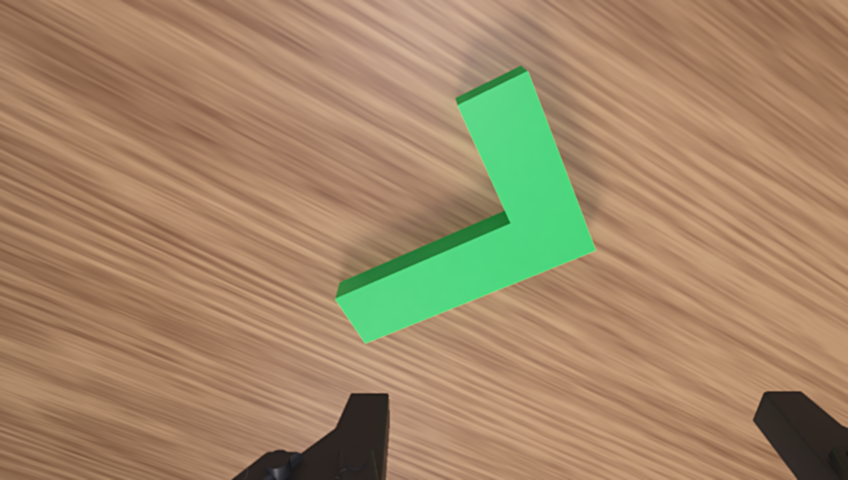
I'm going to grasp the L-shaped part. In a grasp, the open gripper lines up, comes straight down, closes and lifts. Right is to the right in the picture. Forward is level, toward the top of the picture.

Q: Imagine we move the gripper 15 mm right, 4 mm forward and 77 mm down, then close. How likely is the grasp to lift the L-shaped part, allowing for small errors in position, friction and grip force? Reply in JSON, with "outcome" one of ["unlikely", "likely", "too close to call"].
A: {"outcome": "unlikely"}

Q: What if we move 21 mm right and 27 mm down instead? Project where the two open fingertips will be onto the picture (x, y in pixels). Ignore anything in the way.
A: (469, 335) and (775, 334)

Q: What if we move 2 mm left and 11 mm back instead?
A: (384, 441) and (738, 439)
